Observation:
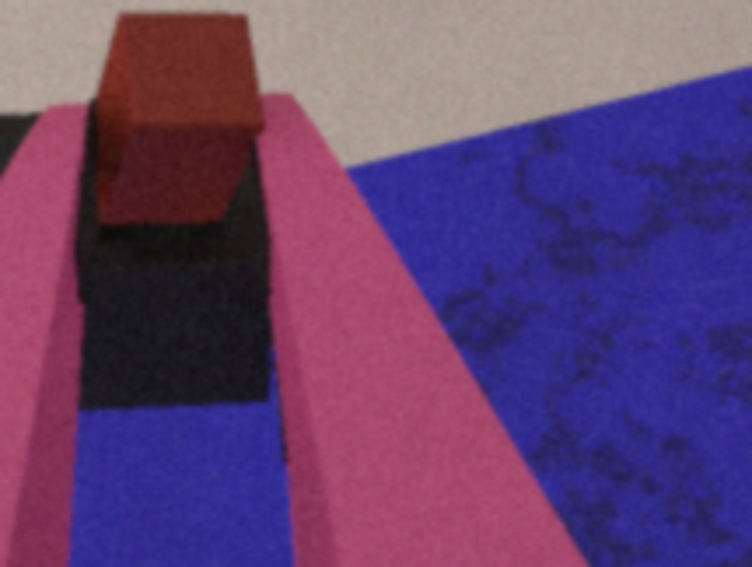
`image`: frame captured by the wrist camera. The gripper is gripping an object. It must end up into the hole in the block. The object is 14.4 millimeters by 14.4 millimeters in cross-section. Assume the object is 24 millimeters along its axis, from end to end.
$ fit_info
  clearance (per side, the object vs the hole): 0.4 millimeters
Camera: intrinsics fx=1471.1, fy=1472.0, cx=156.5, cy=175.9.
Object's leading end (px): (153, 170)

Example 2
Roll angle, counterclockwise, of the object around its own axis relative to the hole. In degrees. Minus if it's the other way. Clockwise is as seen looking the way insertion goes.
+5
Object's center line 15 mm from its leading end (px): (176, 107)
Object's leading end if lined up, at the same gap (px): (157, 158)

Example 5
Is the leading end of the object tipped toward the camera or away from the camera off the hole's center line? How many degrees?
Away, 4°
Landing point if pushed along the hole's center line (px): (155, 198)
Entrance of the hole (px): (160, 187)

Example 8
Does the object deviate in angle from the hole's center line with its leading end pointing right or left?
Left

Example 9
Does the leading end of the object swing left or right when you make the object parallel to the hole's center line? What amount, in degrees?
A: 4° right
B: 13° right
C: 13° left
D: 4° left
B
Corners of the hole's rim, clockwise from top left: (99, 139), (217, 133), (223, 237), (100, 243)
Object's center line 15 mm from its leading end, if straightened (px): (146, 100)
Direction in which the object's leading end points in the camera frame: [-0.18, 0.46, 0.87]

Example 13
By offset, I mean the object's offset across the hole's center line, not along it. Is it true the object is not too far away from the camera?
Yes

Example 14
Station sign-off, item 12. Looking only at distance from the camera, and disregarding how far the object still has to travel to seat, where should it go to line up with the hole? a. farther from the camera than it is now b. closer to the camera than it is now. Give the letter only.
a

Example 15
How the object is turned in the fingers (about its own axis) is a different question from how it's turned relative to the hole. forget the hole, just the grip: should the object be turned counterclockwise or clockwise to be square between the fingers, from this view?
clockwise

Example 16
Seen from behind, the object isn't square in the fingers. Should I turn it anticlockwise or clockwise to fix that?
clockwise

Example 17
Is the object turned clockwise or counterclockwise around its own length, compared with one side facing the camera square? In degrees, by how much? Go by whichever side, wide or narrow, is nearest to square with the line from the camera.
Counterclockwise, 25°
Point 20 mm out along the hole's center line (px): (152, 97)
